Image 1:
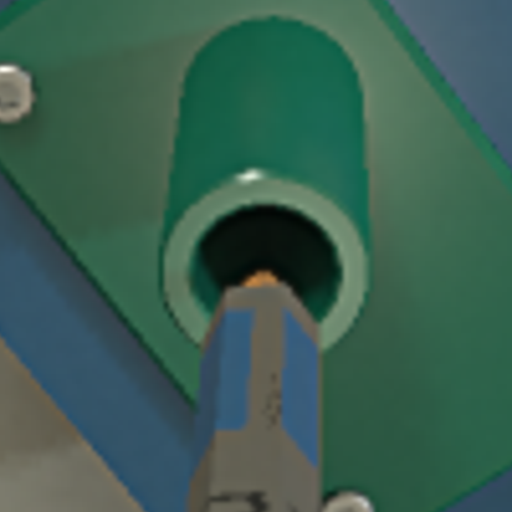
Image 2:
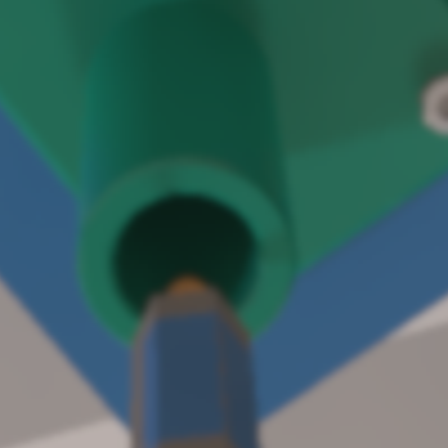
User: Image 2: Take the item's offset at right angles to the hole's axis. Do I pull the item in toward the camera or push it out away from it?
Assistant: Pull it in toward the camera, 1 mm.
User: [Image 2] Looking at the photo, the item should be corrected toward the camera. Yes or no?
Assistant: Yes
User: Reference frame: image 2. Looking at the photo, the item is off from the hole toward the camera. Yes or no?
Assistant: No
